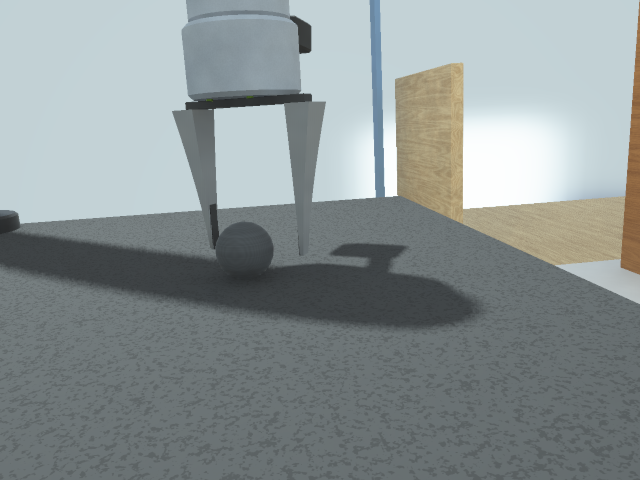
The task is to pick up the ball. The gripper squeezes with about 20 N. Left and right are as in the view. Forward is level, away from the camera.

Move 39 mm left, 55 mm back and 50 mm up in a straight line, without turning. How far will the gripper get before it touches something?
All the way
